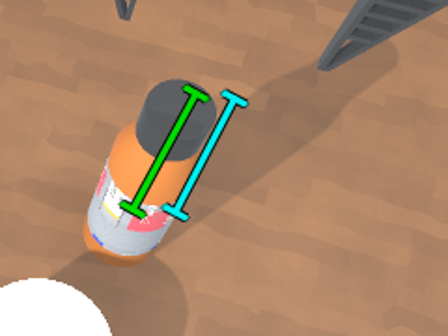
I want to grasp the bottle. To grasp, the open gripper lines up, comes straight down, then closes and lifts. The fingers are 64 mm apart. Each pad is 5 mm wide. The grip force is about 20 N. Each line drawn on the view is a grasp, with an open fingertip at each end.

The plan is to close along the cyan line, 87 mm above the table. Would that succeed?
No.
